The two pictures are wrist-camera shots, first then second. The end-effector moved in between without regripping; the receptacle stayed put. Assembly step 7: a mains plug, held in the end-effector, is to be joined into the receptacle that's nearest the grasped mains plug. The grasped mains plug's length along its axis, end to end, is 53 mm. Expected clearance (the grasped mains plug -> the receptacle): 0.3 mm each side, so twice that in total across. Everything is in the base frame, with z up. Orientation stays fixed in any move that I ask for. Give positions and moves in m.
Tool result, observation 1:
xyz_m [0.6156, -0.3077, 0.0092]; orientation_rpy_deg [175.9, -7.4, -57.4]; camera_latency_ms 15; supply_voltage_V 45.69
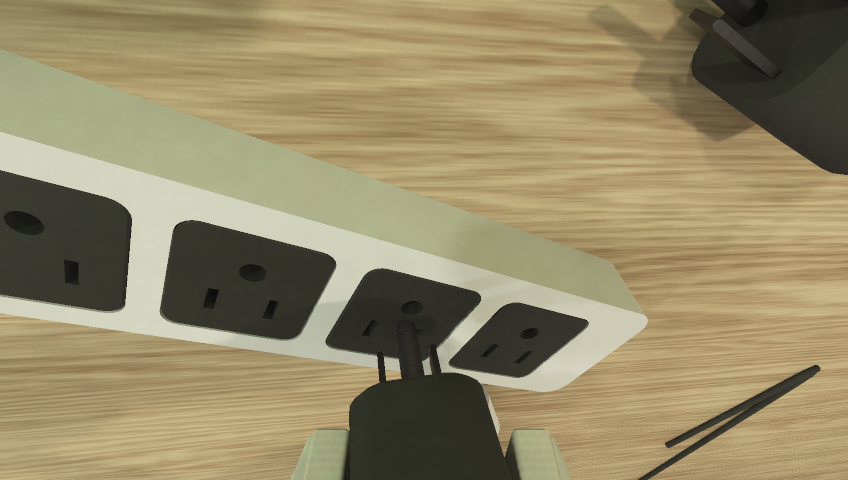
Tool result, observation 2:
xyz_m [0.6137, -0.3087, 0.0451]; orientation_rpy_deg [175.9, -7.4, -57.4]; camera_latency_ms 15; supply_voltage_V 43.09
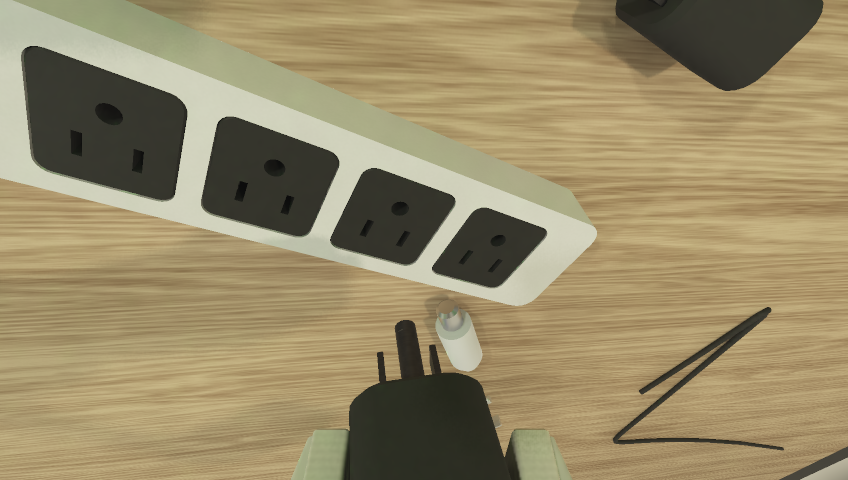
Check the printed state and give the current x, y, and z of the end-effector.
[0.6137, -0.3087, 0.0451]
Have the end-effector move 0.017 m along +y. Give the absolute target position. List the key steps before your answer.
Now at [0.6137, -0.3087, 0.0451]
Move by [0.0000, 0.0170, 0.0000]
x: 0.6137 + 0.0000 = 0.6137
y: -0.3087 + 0.0170 = -0.2917
z: 0.0451 + 0.0000 = 0.0451
Answer: [0.6137, -0.2917, 0.0451]
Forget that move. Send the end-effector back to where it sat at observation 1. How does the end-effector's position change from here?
[0.0019, 0.0010, -0.0359]
